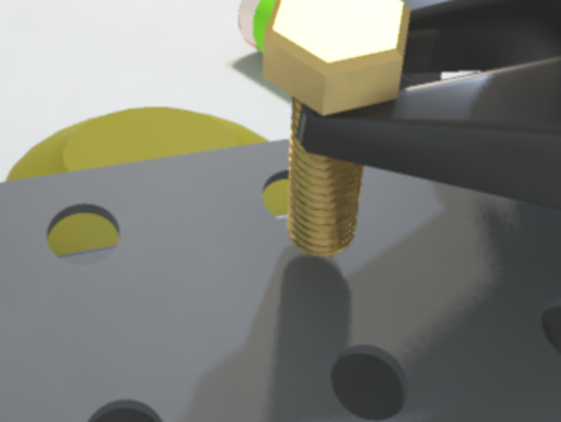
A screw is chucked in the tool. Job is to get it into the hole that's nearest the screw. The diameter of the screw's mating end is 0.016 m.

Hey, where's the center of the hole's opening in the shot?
(295, 196)
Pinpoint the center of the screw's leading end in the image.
(320, 229)
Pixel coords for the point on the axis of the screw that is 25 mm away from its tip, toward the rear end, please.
(327, 156)
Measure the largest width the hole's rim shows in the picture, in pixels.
67
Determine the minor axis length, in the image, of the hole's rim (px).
53
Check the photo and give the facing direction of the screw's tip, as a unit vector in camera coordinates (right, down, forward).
[0.00, 0.76, 0.65]
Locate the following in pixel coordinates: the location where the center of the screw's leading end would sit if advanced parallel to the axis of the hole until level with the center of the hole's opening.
(315, 247)
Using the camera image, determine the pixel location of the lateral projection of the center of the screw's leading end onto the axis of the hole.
(300, 178)
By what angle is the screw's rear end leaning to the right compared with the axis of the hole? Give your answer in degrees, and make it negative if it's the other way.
-8
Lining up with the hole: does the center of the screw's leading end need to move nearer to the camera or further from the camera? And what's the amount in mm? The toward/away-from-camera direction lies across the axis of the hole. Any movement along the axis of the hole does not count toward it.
12.4 mm further
